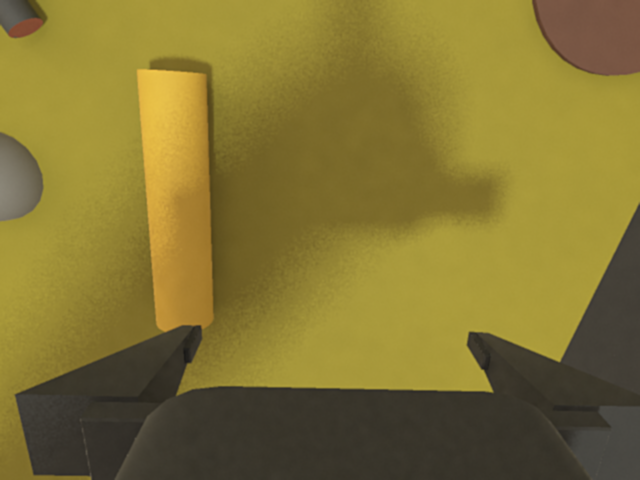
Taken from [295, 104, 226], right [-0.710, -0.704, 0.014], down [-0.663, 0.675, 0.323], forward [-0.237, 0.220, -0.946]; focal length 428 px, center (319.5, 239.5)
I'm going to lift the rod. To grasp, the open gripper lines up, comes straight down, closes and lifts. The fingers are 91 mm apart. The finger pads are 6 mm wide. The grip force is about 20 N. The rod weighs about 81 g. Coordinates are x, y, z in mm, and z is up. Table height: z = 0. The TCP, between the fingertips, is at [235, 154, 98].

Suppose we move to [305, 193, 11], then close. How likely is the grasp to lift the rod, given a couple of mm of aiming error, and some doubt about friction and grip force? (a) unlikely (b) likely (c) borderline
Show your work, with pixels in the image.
Open fingertips: [90, 206] and [267, 211]
Their height above the table: 11 mm
Way in: clear.
The fingers overlap it by 19 mm from their tips.
Width at the pads: 29 mm
Once gripped, the pads press on it head-on.
Weight: about 81 g
Center of mass: [179, 207], 2 mm horizontally from the middle of where it's gripped
The pads can hold that.
Answer: b
